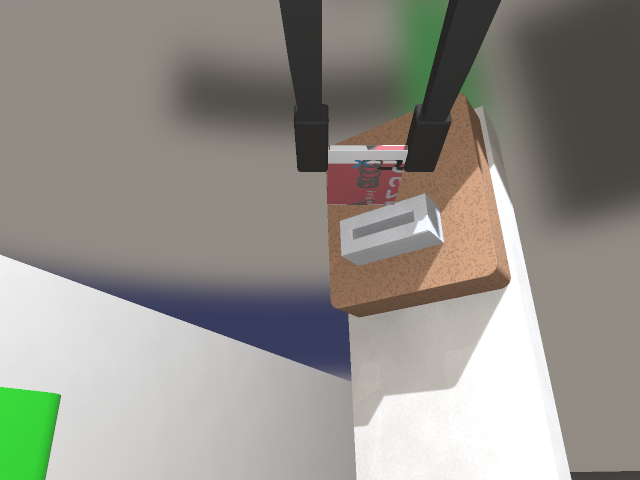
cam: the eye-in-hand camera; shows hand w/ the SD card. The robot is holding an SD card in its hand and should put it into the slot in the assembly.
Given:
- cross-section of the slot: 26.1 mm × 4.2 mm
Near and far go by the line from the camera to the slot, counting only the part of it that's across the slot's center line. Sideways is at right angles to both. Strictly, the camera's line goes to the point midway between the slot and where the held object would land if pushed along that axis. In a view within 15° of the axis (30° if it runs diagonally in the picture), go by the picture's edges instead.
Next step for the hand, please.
Tilt the SD card's back end 26.6° down in the image and 23.1° away from the camera, pivoting on its leading end. Shift the SD card 2.0 mm down in the image and 2.0 mm towards the camera. Then slide it straight in.
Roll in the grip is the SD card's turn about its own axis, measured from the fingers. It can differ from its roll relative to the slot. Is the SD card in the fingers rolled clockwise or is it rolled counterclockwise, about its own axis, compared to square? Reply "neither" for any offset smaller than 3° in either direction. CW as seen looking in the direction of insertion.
neither
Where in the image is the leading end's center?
(360, 202)
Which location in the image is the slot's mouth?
(381, 225)
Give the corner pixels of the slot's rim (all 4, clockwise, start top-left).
(351, 229), (412, 210), (413, 220), (352, 238)
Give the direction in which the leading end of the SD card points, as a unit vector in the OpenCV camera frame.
[0.00, 0.45, 0.89]
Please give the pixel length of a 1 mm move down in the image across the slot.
2.6
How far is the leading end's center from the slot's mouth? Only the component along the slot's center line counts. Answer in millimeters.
15.5 mm
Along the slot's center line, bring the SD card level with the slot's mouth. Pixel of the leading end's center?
(381, 218)
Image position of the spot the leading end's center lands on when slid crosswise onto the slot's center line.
(360, 209)
